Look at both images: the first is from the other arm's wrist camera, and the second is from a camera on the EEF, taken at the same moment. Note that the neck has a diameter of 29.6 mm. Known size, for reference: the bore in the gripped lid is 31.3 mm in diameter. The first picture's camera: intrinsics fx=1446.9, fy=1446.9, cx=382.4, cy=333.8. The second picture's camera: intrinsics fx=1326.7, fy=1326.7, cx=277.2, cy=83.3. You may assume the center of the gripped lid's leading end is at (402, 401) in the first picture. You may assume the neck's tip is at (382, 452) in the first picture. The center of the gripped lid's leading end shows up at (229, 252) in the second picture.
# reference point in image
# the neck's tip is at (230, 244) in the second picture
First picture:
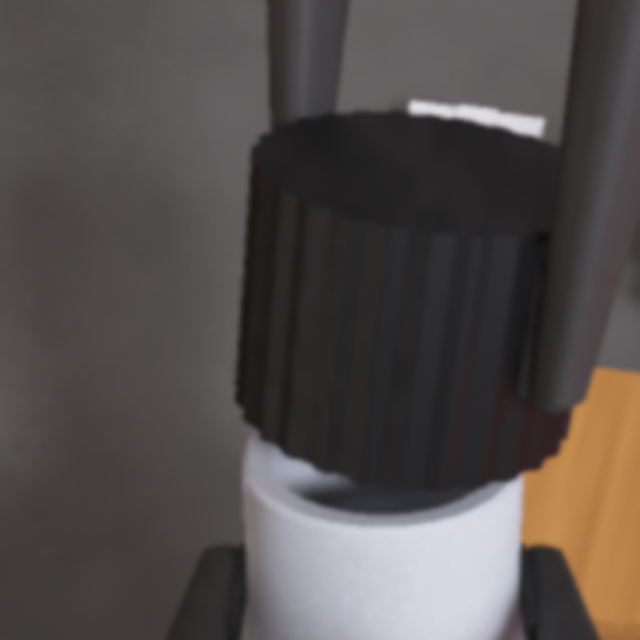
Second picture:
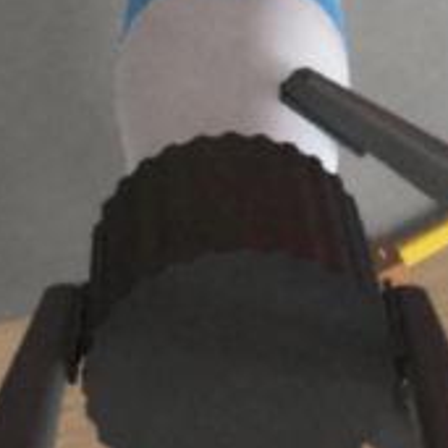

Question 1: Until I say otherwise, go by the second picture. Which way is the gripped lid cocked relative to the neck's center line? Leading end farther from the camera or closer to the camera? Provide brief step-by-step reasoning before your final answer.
If it were straight, the gripped lid would be seen about 38° from end-on
It's seen about 34° from end-on
Its back end leans 38 - 34 = 4° closer to the camera, so its leading end points farther from the camera
So: farther
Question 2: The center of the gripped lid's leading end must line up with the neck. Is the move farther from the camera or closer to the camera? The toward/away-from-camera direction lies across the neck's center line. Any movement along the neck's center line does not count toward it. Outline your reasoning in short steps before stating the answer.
The second picture: leading end at (229, 252), neck at (230, 244)
The first picture: leading end at (402, 401), neck at (382, 452)
Let g be the gap along the axis, d the offset away from the second picture's camera, and s the offset to the right in the second picture
s ≈ -0.2 mm
In the second picture it looks 1.0 mm out along the axis: 0.62 g + 0.79 d = 1.0
In the first picture it looks 5.3 mm out along the axis: 0.86 g - 0.31 d - 0.41 s = 5.3
Solving: g = 5.1 mm, d = -2.7 mm
So: farther
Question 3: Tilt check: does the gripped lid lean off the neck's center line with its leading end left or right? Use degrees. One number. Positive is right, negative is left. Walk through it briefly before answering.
Leading end at (229, 252)
20 mm back along its center line: (238, 349)
If it were straight, that would be at (227, 360)
The difference has a component of 10.6 px right
At about 8.7 px/mm, that's 10.6 / 8.7 = 1.2 mm
Its back end leans asin(1.2 / 20) = 3° that way, so its leading end points left
So: -3
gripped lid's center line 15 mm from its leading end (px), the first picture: (419, 270)
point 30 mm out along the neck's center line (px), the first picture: (382, 183)
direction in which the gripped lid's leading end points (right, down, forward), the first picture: [-0.11, 0.89, 0.43]
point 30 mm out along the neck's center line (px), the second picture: (228, 409)
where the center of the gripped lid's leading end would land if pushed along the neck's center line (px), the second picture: (229, 228)
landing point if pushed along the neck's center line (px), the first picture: (402, 443)
